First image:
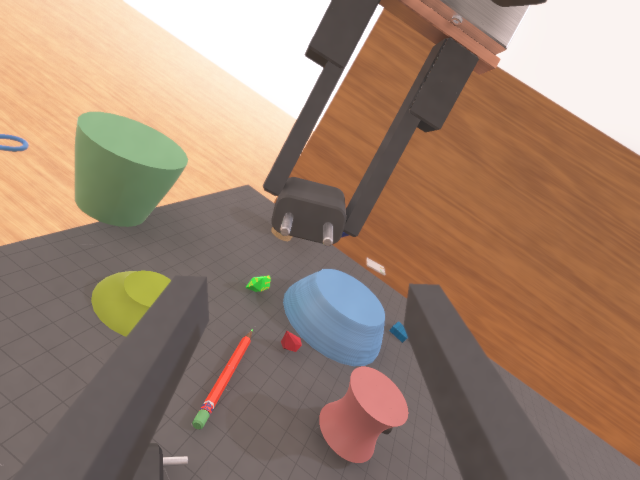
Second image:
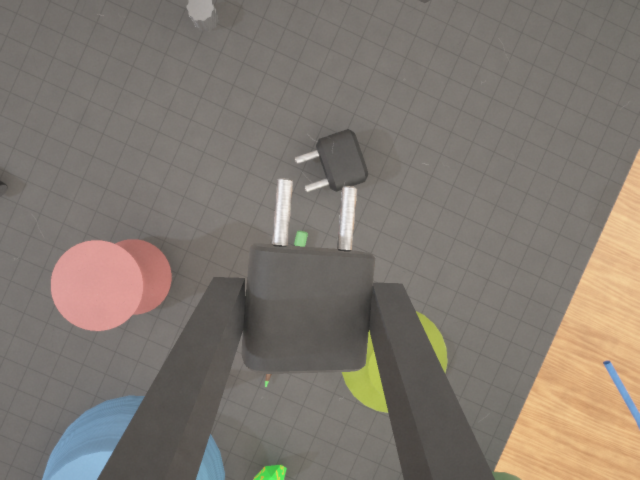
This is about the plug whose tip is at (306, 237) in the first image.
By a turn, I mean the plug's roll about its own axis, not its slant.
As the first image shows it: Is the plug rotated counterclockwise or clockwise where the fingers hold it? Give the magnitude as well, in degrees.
Counterclockwise, 16°
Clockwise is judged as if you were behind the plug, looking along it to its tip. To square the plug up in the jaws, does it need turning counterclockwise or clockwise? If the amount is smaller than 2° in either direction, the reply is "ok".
Counterclockwise
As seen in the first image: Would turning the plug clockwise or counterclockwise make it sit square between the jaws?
Clockwise
